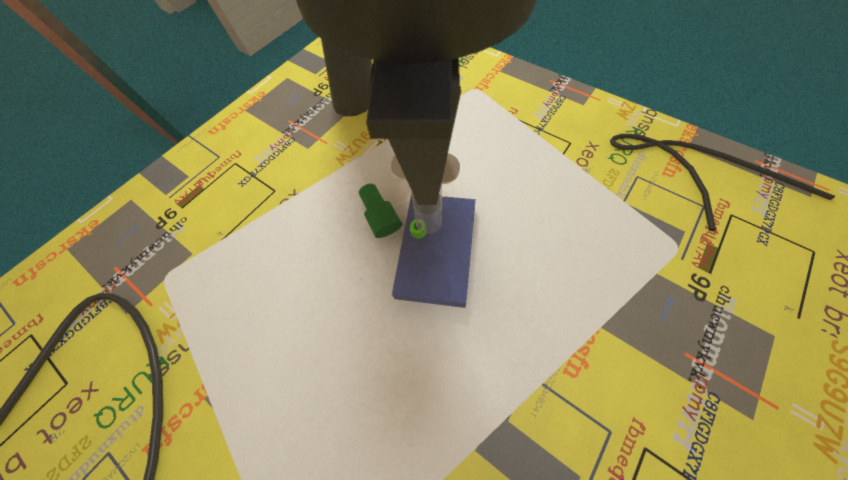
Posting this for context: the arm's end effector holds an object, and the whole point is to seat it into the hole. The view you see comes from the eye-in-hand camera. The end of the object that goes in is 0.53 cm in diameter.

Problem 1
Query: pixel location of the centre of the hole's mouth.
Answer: (417, 226)
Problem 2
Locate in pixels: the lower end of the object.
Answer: (429, 231)
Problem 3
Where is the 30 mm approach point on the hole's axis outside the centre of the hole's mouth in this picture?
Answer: (414, 206)
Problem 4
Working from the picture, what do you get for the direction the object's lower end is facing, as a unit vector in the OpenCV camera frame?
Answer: [0.02, 0.43, 0.90]
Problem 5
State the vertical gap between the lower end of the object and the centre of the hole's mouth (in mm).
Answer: 3.9 mm
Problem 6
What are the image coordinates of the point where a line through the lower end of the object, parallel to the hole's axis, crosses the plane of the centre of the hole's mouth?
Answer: (429, 234)
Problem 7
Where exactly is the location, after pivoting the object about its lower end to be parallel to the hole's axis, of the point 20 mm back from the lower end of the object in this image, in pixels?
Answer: (427, 219)
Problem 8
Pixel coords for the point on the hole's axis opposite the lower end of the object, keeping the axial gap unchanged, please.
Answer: (417, 223)
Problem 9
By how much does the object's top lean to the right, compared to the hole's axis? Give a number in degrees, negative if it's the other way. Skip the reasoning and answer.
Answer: 2
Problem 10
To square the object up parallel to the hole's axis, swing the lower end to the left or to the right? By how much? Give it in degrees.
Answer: Right, 2°
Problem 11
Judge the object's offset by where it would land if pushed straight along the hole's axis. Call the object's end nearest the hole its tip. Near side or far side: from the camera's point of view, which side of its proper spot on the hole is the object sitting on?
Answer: Near side
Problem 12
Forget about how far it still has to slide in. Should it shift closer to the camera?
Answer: No
